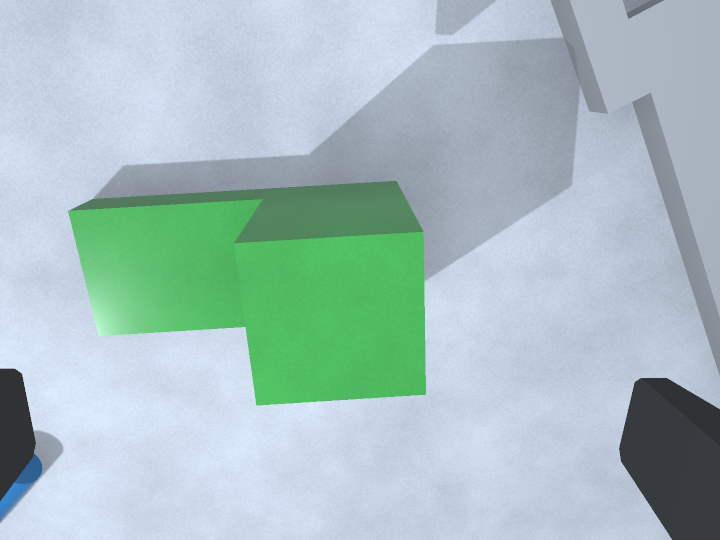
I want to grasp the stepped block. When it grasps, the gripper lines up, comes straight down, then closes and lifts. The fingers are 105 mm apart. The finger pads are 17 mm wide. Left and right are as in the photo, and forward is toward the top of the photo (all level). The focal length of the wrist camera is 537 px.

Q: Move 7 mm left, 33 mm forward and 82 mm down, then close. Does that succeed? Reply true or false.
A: false

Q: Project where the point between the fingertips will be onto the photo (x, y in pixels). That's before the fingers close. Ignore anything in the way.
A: (311, 157)

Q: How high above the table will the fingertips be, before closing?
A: 24 mm

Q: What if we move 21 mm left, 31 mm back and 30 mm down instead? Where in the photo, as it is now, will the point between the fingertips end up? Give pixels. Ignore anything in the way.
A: (252, 447)

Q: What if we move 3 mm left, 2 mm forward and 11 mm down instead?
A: (320, 372)

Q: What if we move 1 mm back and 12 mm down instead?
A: (335, 381)
